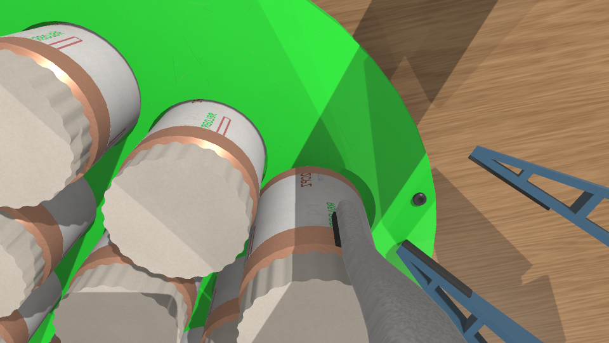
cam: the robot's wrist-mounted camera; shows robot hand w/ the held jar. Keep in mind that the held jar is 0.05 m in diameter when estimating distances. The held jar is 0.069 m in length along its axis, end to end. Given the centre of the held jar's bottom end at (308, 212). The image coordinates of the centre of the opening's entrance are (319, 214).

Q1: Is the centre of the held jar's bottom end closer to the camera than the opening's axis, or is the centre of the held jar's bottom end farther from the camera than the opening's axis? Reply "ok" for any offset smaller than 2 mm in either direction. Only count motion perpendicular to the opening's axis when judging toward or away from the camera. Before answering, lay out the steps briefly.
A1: Leading end at (308, 212), opening at (319, 214)
Gap along the axis ≈ 5.2 mm
Pushed straight in, it lands at (308, 206)
Its miss has a component of 8.0 px closer to the camera
Scale that way ≈ 1.78 px/mm
Offset = 8.0 / 1.78 = 4.5 mm
Answer: Closer
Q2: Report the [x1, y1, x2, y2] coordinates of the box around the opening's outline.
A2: [264, 164, 375, 257]
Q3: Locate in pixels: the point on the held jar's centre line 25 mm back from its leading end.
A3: (310, 247)
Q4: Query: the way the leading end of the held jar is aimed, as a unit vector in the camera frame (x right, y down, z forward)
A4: [-0.02, -0.46, 0.89]
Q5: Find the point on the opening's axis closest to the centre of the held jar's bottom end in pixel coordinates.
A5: (320, 220)
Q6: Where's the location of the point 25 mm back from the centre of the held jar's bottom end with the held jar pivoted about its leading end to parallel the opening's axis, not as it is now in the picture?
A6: (310, 247)
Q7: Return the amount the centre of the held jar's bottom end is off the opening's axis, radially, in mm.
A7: 6.9
